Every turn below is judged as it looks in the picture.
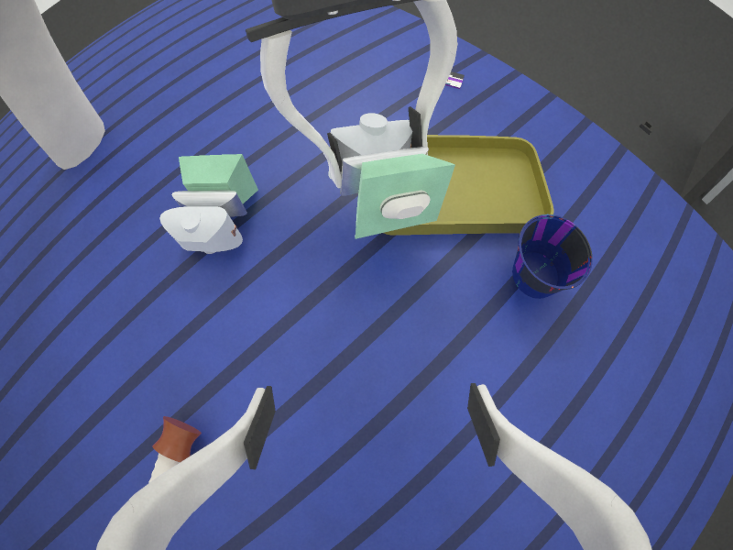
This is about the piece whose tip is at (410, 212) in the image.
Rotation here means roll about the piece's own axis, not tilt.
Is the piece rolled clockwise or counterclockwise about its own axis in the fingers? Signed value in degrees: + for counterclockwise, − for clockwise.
-11
